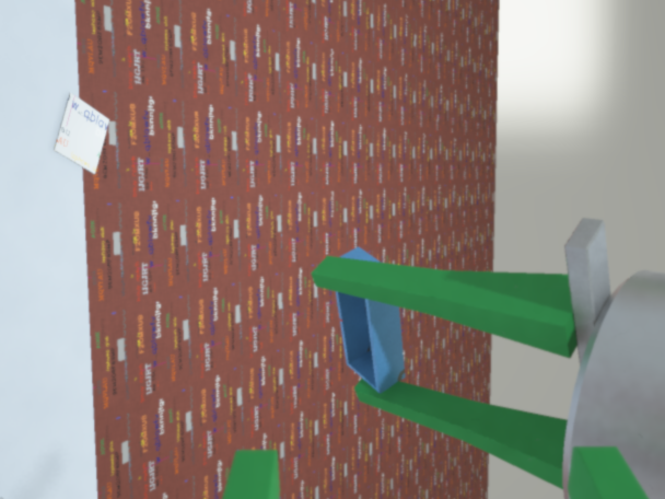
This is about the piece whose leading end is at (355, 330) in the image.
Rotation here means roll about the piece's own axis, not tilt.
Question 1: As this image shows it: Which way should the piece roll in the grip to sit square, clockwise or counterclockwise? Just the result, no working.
counterclockwise
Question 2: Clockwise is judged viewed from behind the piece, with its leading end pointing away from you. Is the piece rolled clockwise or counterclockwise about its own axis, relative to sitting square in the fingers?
counterclockwise
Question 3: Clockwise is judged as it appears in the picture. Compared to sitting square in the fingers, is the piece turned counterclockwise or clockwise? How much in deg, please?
clockwise, 7°
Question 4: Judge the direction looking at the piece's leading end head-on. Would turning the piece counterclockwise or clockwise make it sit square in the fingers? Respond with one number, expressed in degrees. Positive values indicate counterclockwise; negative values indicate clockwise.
7
